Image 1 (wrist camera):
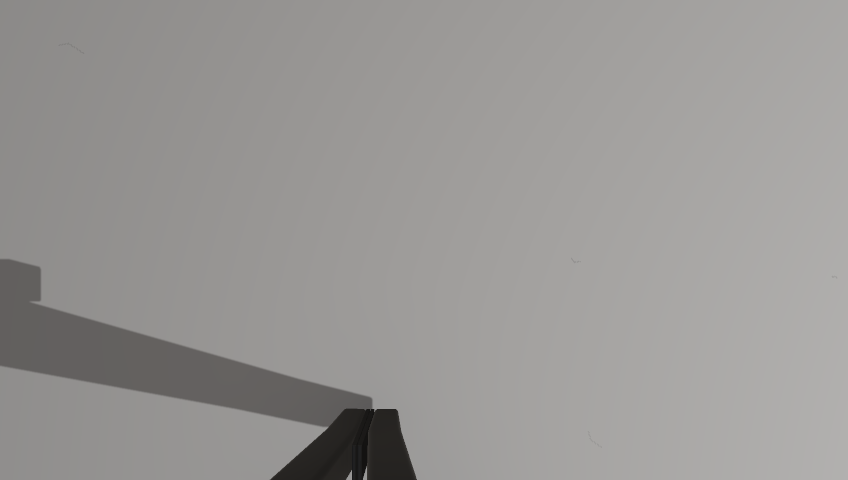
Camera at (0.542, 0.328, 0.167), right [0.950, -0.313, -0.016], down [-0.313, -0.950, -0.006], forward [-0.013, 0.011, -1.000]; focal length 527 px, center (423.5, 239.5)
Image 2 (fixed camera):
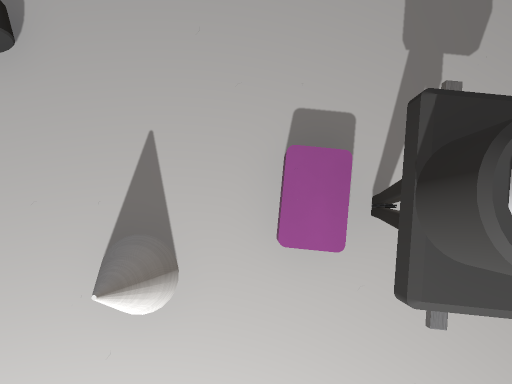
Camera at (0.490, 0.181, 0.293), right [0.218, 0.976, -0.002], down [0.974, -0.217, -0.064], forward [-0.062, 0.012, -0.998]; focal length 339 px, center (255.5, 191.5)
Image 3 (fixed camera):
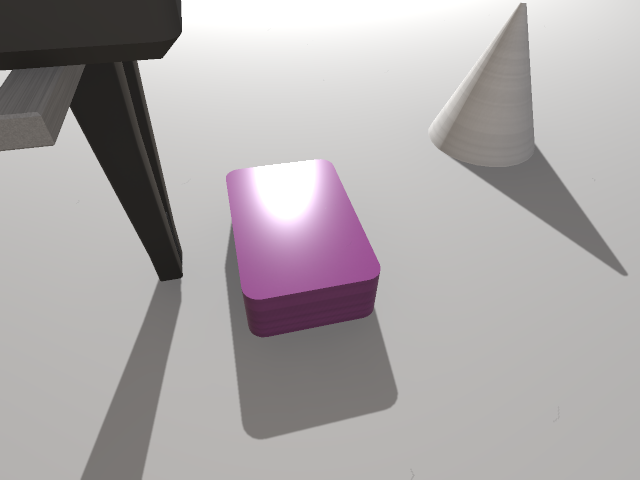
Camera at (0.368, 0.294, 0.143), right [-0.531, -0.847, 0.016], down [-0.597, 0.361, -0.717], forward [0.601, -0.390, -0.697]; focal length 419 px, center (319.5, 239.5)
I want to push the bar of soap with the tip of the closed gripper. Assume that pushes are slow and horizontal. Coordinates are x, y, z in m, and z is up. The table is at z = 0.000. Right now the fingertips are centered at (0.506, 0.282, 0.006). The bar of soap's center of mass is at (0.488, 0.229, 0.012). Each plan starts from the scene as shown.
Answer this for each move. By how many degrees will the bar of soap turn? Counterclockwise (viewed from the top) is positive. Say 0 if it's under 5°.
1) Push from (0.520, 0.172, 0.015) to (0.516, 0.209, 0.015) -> 18
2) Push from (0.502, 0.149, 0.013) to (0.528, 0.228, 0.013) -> 38
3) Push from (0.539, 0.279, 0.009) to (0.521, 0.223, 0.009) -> -25
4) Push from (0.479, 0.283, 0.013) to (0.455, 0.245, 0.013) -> 27
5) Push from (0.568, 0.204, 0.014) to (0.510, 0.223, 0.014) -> 0
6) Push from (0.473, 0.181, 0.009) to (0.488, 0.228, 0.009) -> 0
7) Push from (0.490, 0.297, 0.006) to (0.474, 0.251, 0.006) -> 10
